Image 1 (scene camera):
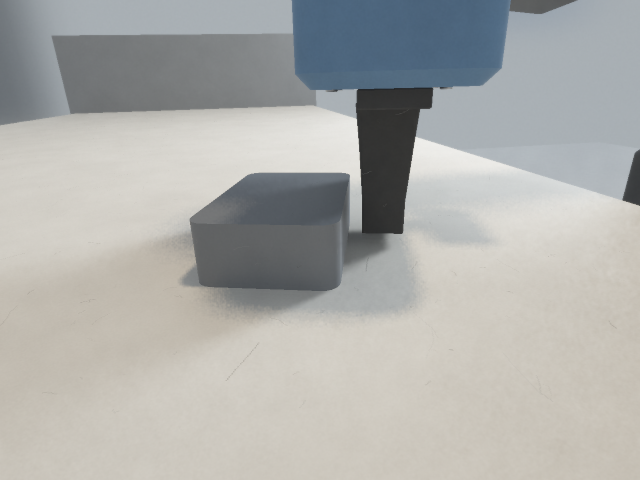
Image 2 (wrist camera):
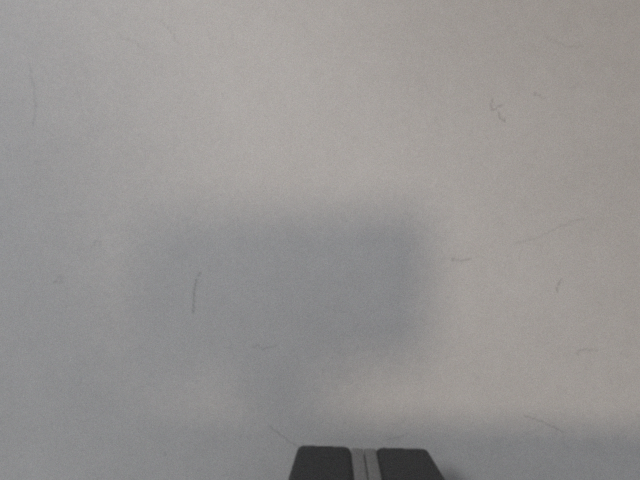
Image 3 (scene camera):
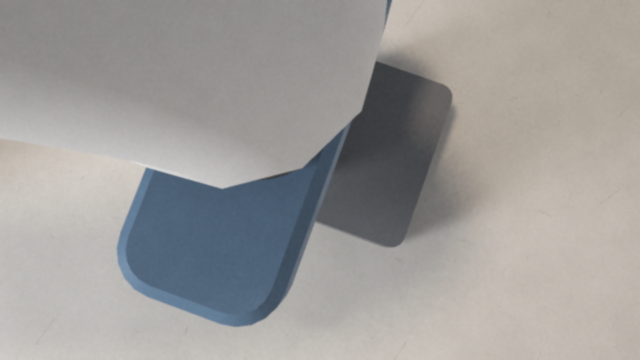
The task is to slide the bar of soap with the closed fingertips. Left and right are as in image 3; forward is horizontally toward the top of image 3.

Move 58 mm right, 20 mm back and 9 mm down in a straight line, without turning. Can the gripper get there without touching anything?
No
